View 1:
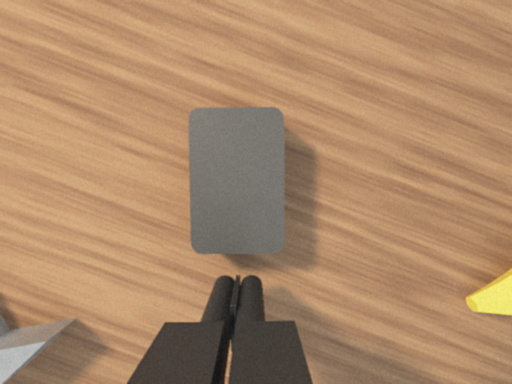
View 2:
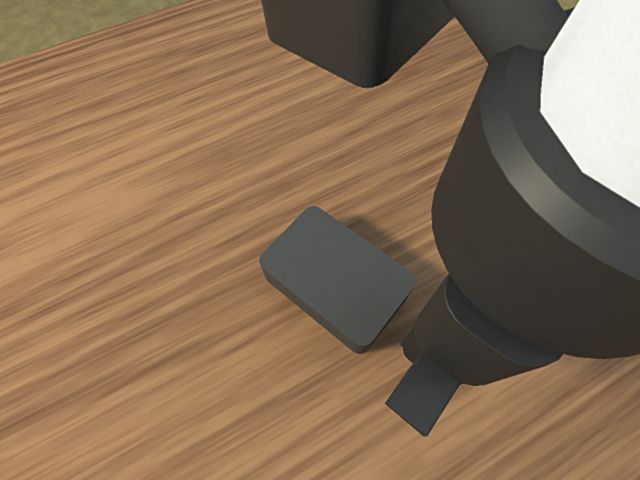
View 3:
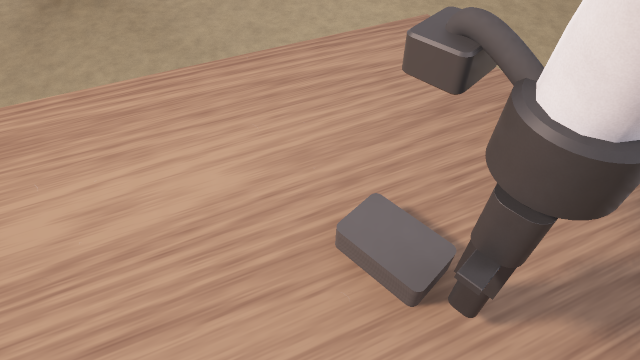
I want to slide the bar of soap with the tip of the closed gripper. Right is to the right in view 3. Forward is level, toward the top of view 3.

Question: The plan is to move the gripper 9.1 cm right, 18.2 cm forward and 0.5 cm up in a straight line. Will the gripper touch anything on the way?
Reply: No
